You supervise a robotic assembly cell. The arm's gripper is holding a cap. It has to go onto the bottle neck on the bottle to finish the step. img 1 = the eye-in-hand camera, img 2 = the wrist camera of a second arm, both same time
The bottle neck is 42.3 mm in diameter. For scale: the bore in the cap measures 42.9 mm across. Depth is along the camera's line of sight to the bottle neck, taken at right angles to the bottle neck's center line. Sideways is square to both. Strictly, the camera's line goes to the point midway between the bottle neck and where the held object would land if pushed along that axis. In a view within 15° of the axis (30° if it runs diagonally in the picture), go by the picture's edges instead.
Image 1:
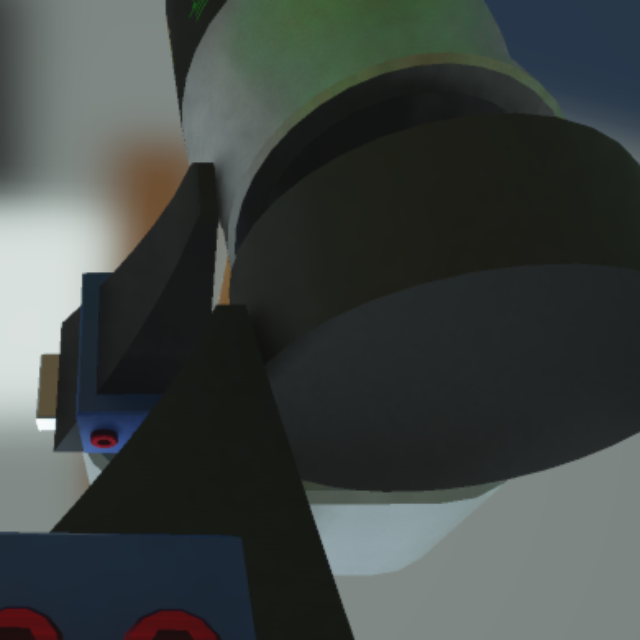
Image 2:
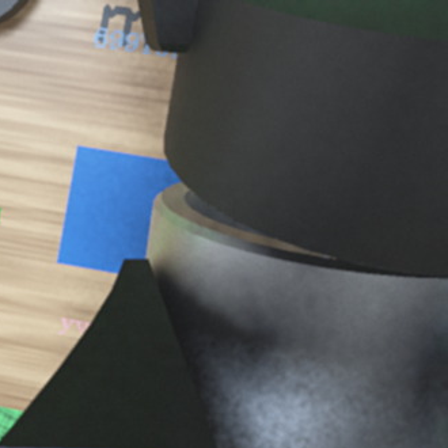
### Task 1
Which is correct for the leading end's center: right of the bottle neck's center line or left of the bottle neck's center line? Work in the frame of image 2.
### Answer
Right

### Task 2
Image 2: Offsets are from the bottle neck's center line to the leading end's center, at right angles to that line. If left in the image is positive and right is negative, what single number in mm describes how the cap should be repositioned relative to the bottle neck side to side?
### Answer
+3 mm

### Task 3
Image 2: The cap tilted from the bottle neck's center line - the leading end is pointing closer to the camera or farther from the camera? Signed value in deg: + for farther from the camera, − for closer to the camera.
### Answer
14

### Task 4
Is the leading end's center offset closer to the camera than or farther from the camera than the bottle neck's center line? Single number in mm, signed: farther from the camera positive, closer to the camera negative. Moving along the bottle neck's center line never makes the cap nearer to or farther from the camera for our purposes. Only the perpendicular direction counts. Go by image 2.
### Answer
-1

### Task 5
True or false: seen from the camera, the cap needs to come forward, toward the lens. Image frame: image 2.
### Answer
False

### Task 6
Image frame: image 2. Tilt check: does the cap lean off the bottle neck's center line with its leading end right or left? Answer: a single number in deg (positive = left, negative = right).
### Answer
6

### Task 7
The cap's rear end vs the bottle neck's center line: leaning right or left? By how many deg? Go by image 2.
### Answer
6° right

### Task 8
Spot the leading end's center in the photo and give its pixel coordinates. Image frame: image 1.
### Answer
[420, 273]

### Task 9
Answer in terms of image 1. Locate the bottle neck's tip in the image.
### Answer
[395, 230]

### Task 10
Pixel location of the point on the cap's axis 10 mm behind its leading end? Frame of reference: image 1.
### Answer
[437, 340]

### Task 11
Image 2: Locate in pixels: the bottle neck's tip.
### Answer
[325, 210]

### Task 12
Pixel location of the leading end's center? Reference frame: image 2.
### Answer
[363, 160]

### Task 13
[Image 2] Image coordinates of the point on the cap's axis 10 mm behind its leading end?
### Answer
[400, 72]

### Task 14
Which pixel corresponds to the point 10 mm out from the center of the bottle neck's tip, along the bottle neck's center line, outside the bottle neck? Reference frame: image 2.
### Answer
[347, 127]

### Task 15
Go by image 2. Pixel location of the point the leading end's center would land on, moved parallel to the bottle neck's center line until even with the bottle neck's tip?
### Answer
[347, 215]

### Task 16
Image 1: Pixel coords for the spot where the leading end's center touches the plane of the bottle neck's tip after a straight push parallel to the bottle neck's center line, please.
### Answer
[405, 245]
